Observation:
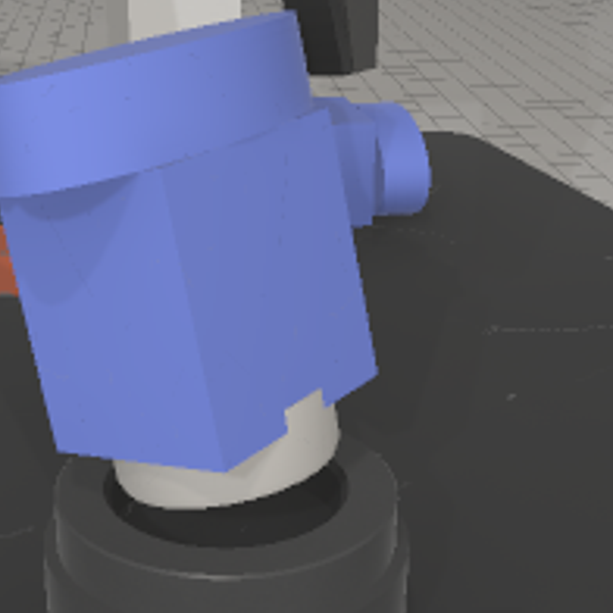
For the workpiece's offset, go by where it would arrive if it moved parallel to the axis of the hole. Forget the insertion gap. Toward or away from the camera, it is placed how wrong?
Too much toward the camera
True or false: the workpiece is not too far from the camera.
True
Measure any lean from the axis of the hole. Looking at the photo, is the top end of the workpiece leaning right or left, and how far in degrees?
Left, 11°
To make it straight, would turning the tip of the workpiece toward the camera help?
No
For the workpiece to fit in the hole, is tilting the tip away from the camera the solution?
Yes
